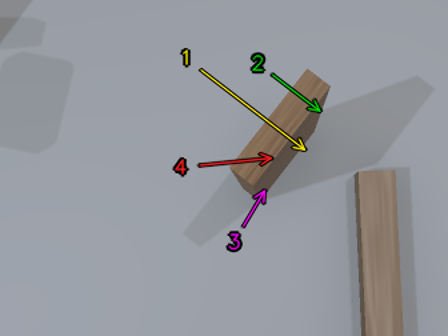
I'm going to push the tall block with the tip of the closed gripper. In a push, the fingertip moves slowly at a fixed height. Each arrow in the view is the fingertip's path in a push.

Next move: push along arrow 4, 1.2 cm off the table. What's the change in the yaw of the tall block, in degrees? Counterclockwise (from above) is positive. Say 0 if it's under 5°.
20
